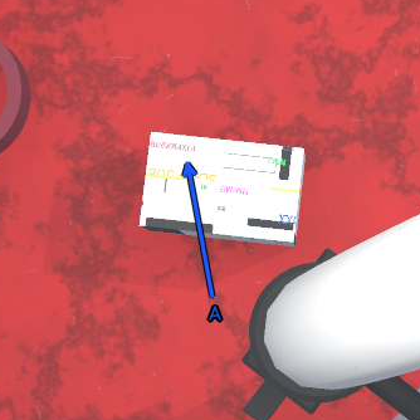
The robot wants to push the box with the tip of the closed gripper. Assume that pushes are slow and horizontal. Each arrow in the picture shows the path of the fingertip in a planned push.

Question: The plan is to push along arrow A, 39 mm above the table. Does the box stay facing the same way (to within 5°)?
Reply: No.
